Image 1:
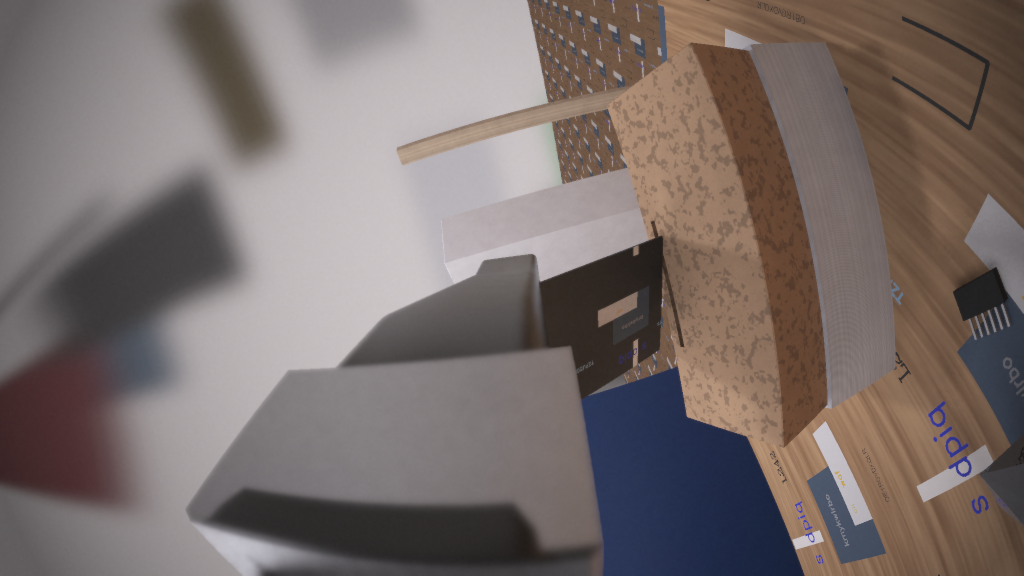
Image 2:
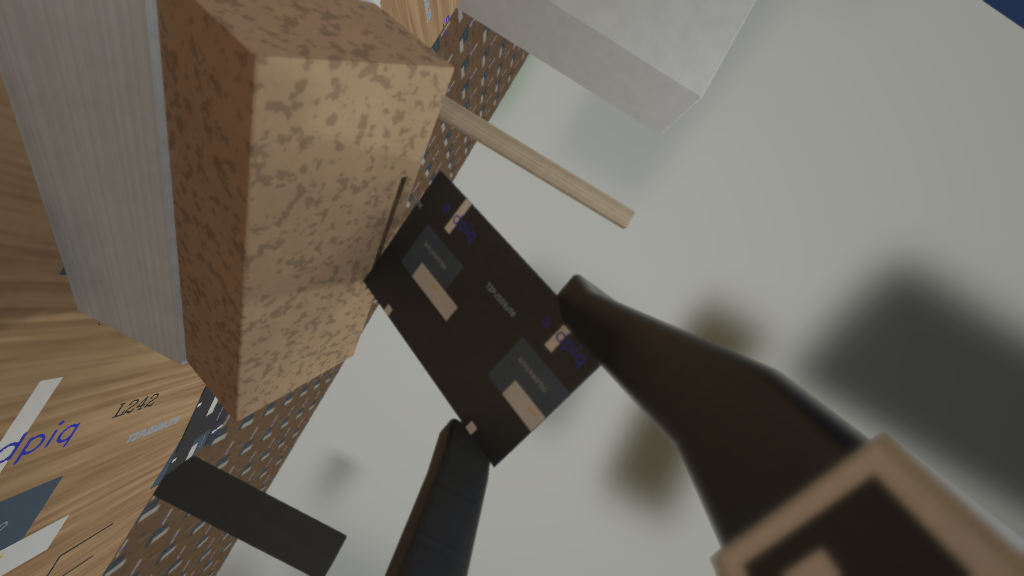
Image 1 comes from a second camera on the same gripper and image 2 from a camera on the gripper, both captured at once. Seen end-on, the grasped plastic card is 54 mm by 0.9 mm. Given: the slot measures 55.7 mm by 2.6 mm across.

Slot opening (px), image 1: (669, 285)
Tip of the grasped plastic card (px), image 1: (661, 296)
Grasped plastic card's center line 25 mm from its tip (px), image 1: (623, 316)
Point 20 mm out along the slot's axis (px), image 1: (632, 299)
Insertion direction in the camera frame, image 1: [0.90, -0.28, 0.32]
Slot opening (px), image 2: (384, 238)
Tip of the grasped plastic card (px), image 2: (400, 228)
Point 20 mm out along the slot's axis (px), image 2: (420, 274)
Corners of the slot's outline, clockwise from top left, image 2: (401, 177), (407, 176), (370, 287), (365, 289)
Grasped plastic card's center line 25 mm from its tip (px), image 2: (436, 274)
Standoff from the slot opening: 1.2 mm
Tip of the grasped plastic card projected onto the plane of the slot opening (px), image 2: (397, 226)
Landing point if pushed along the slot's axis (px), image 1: (663, 295)
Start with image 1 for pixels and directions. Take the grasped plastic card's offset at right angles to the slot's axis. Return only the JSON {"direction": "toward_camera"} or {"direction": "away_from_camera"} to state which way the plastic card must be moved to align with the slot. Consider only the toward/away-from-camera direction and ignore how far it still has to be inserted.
{"direction": "toward_camera"}
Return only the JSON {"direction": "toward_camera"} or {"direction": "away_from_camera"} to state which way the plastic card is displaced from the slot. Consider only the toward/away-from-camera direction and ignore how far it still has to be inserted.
{"direction": "away_from_camera"}
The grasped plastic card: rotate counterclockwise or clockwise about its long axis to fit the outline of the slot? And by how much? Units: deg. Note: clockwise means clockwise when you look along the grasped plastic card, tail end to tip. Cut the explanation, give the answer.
Counterclockwise, 20.2°
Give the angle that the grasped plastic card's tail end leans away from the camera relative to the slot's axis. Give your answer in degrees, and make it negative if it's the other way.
-10.3
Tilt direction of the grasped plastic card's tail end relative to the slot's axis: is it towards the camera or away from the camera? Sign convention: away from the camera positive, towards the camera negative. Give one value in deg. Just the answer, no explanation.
-10.3
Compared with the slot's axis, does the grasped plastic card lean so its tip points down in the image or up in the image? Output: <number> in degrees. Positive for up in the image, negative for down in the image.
4.2
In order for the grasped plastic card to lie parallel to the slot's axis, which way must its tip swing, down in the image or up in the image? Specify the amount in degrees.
Down, 4.2°
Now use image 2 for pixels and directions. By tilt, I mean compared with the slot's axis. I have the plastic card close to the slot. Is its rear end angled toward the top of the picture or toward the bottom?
Bottom
